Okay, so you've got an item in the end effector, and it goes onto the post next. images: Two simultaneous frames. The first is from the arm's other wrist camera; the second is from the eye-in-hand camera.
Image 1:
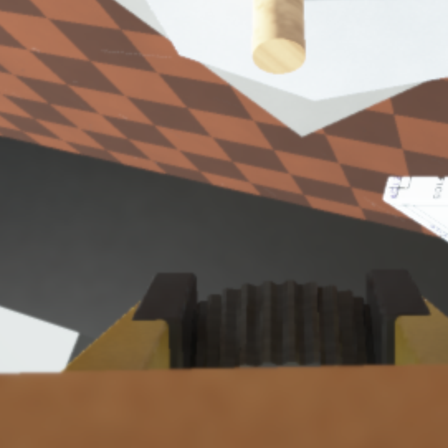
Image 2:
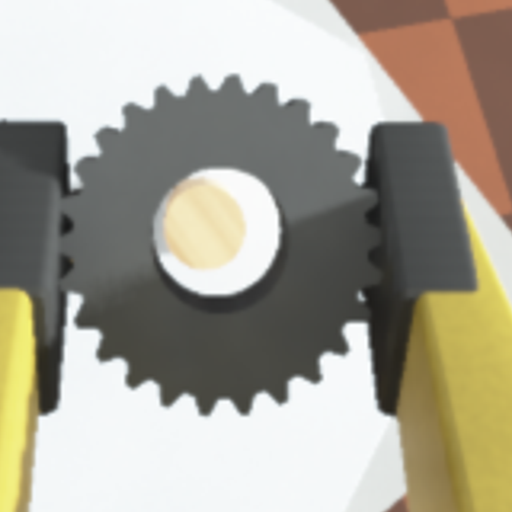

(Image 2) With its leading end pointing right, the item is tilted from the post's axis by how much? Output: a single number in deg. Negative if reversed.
0
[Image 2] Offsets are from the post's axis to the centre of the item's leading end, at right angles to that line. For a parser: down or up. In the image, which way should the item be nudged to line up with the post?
down
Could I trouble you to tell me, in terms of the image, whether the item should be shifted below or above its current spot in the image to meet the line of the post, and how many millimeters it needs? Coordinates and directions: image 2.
Below, 3.9 mm
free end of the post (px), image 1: (279, 57)
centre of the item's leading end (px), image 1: (282, 315)
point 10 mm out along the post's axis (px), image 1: (279, 102)
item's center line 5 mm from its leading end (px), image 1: (282, 351)
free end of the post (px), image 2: (205, 228)
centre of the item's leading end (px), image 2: (216, 228)
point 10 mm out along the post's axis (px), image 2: (207, 236)
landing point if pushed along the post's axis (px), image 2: (204, 192)
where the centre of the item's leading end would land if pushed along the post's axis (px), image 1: (279, 71)
